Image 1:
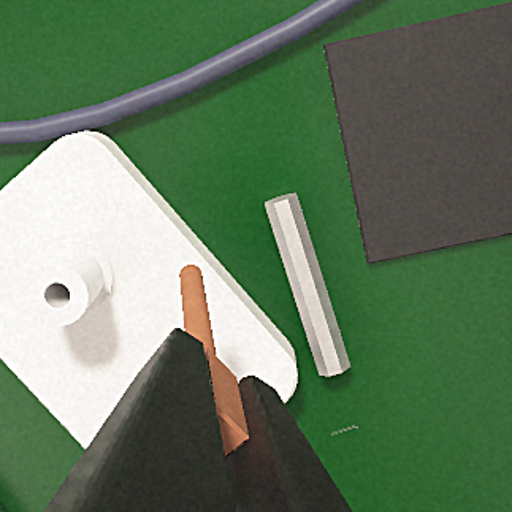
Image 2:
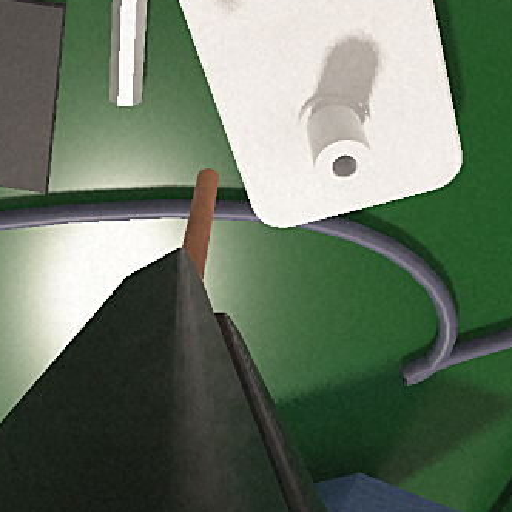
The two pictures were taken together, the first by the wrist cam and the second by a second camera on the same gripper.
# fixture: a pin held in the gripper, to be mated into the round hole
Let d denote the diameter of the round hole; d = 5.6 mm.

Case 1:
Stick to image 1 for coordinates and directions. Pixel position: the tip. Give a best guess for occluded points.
(190, 274)
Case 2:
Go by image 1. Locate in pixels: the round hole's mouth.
(56, 295)
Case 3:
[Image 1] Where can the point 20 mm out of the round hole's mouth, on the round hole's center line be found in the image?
(30, 323)
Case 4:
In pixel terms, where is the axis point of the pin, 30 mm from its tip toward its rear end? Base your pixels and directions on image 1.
(198, 333)
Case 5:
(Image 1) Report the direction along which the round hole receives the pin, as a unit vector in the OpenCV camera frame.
[0.04, -0.17, 0.98]
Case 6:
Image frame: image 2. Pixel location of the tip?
(208, 176)
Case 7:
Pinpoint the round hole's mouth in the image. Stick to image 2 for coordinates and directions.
(344, 166)
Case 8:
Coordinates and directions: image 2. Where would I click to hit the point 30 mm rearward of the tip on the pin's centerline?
(195, 246)
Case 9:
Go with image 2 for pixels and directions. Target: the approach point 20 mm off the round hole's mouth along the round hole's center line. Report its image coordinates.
(360, 217)
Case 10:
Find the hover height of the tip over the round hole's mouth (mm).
11.3 mm
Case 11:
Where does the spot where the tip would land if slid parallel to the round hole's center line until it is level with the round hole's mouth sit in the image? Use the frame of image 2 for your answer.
(208, 149)
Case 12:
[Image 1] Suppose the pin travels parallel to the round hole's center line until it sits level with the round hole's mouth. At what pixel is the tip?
(195, 261)
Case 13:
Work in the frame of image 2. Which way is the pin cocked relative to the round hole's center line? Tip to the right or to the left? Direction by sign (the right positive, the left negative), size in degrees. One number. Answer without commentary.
3.4
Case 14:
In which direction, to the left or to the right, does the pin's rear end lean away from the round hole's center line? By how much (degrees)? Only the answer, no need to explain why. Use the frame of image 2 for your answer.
left, 3.4°
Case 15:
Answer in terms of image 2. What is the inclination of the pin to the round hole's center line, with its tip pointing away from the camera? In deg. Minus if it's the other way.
8.6
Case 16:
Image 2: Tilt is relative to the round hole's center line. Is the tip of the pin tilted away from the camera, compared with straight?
Yes
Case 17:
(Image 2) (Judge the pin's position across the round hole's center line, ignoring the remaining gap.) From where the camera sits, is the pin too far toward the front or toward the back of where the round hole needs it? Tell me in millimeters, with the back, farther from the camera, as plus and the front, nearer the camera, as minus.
-9.9 mm
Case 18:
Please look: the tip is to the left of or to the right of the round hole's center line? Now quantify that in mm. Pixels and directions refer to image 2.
left, 29.2 mm
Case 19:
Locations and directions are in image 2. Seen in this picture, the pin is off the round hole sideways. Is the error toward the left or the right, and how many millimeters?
Toward the left, 29.2 mm
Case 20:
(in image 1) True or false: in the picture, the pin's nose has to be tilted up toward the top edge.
False
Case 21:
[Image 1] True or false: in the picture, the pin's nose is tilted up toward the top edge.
True
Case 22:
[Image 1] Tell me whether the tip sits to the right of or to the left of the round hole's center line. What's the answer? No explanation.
right
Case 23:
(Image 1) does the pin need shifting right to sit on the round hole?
no
